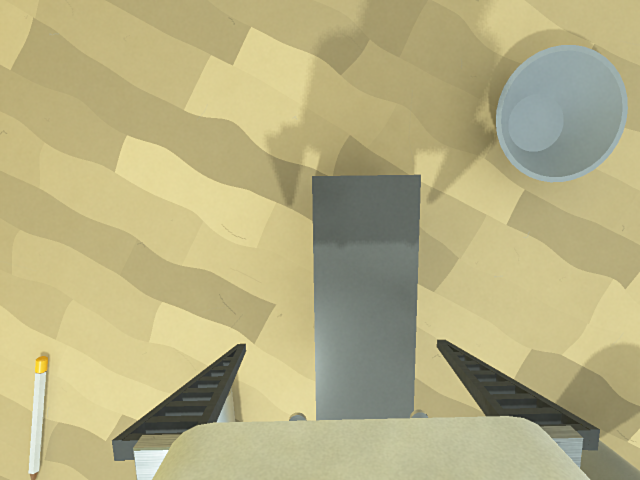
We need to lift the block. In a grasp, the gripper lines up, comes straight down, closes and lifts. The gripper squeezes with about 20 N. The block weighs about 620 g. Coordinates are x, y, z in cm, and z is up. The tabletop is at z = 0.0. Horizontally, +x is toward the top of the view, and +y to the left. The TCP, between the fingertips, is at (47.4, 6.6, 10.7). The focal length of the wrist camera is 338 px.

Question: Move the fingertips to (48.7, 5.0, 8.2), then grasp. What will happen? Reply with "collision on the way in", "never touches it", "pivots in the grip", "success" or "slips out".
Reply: success

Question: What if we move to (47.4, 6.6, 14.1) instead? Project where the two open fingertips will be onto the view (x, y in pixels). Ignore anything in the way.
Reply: (228, 387) and (466, 381)

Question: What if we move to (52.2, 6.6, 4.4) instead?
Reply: (263, 234) and (407, 231)

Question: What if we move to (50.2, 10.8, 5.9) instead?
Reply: (193, 268) and (344, 265)

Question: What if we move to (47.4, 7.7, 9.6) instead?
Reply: (231, 337) and (410, 333)
